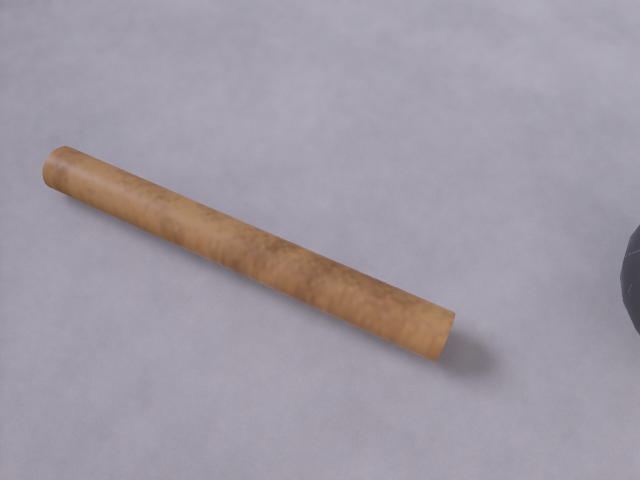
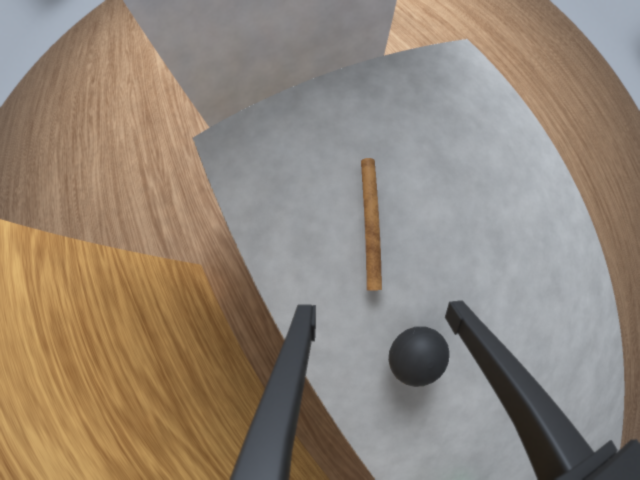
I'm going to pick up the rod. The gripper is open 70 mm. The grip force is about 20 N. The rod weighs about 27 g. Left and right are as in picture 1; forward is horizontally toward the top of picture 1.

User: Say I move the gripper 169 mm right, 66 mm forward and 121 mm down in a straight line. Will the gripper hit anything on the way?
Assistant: No.
